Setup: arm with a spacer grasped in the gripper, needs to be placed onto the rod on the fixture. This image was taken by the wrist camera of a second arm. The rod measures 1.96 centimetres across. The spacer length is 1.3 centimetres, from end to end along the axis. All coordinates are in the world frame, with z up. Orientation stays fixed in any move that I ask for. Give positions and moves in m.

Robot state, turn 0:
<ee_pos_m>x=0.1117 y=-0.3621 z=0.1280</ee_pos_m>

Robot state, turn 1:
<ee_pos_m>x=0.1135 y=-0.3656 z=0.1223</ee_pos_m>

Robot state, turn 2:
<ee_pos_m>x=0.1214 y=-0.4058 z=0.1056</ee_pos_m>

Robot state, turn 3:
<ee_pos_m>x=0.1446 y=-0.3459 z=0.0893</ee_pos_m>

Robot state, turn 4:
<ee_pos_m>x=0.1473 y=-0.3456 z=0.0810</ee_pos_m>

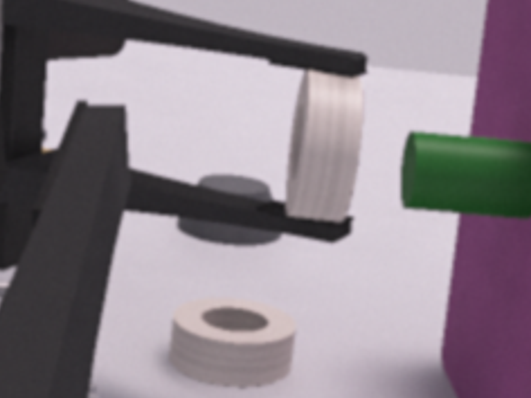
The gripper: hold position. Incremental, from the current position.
x=0.0000 y=0.0000 z=0.0000
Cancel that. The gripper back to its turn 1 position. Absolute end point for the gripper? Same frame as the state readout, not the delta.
x=0.1135 y=-0.3656 z=0.1223
